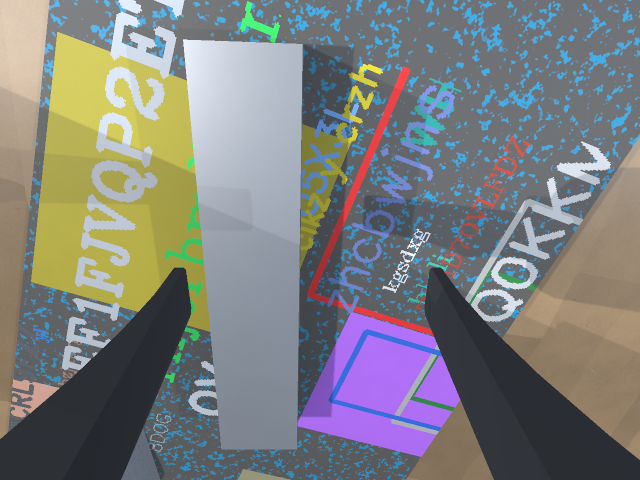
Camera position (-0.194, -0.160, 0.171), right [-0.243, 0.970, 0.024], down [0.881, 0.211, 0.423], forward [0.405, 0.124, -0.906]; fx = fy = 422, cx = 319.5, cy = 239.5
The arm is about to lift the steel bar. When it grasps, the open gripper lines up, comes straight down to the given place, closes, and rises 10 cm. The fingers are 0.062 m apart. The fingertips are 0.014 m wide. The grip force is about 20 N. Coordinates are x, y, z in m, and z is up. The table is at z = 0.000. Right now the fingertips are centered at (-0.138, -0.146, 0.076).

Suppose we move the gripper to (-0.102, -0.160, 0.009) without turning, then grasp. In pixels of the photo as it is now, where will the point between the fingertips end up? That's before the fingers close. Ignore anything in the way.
(260, 268)

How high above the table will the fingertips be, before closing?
0.009 m

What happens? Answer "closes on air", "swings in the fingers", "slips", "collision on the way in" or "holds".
holds

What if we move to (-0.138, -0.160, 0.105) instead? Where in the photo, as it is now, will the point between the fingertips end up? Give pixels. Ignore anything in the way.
(239, 353)
